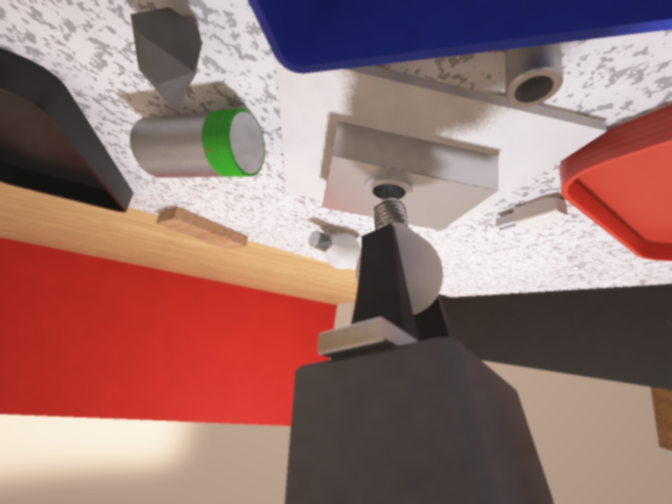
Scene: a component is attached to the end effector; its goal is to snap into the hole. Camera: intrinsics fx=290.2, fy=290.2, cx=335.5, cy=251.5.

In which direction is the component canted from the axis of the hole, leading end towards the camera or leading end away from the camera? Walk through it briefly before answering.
Leading end at (388, 208)
10 mm back along its center line: (390, 223)
If it were straight, that would be at (386, 226)
The difference has a component of 2.4 px towards the camera
At about 0.78 px/mm, that's 2.4 / 0.78 = 3.1 mm
Its back end leans asin(3.1 / 10) = 18° that way, so its leading end points away from the camera
Answer: away
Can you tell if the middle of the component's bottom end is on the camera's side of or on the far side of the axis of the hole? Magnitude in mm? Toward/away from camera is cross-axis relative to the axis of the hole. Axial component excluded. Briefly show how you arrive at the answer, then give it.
Leading end at (388, 208), hole at (388, 192)
Gap along the axis ≈ 9.7 mm
Pushed straight in, it lands at (390, 192)
Its miss has a component of 0.5 px towards the camera
Scale that way ≈ 0.94 px/mm
Offset = 0.5 / 0.94 = 0.5 mm
Answer: 0.5 mm to the camera's side
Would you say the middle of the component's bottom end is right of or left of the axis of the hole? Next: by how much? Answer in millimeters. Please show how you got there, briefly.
Leading end at (388, 208), hole at (388, 192)
Gap along the axis ≈ 9.7 mm
Pushed straight in, it lands at (390, 192)
Its miss has a component of 1.6 px right
Scale that way ≈ 1.92 px/mm
Offset = 1.6 / 1.92 = 0.8 mm
Answer: 0.8 mm right
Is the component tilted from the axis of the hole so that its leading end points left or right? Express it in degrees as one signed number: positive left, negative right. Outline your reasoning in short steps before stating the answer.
Leading end at (388, 208)
10 mm back along its center line: (390, 223)
If it were straight, that would be at (386, 226)
The difference has a component of 3.6 px right
At about 2.02 px/mm, that's 3.6 / 2.02 = 1.8 mm
Its back end leans asin(1.8 / 10) = 10° that way, so its leading end points left
Answer: 10
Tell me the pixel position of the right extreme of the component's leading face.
(403, 208)
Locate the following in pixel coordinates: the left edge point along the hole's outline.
(372, 191)
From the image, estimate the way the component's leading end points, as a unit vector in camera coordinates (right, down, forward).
[0.00, -0.81, 0.58]
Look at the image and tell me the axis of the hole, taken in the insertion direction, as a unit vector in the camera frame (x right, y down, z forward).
[0.15, -0.95, 0.28]
